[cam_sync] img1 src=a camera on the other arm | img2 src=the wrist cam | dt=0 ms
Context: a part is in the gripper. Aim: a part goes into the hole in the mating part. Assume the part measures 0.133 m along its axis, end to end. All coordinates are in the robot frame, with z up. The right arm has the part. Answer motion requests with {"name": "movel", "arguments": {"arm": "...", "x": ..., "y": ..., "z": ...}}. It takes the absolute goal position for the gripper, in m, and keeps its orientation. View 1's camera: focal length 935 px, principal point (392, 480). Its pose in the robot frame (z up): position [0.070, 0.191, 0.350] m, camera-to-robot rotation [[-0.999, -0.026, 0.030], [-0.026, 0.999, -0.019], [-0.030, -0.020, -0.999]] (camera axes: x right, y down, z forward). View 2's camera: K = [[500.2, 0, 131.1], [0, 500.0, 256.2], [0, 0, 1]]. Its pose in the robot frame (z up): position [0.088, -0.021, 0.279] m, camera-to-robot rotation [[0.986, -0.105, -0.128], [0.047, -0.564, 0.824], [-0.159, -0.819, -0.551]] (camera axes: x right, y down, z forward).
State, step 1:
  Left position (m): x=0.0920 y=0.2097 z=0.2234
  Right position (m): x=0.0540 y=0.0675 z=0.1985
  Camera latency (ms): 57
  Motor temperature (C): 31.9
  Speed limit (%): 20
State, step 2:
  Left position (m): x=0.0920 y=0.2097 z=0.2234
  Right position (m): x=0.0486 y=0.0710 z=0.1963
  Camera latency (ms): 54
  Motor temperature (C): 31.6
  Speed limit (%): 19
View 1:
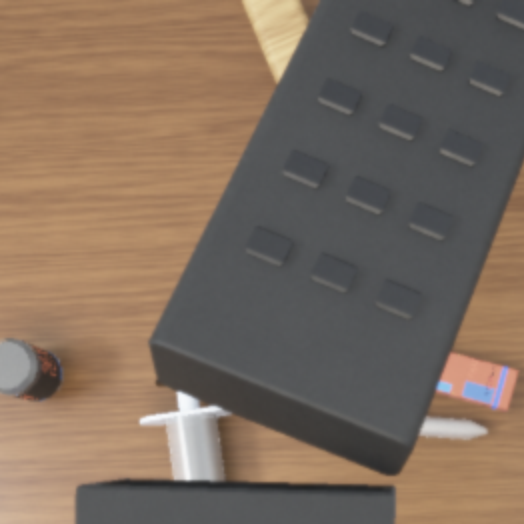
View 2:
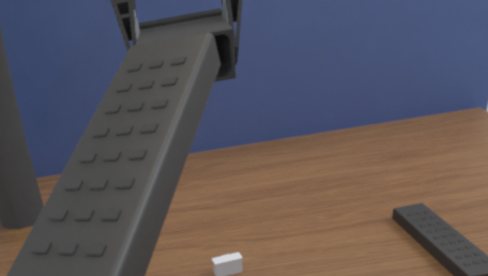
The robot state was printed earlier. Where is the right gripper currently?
x=0.0486 y=0.0710 z=0.1963

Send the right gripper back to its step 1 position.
{"name": "movel", "arguments": {"arm": "right", "x": 0.0540, "y": 0.0675, "z": 0.1985}}
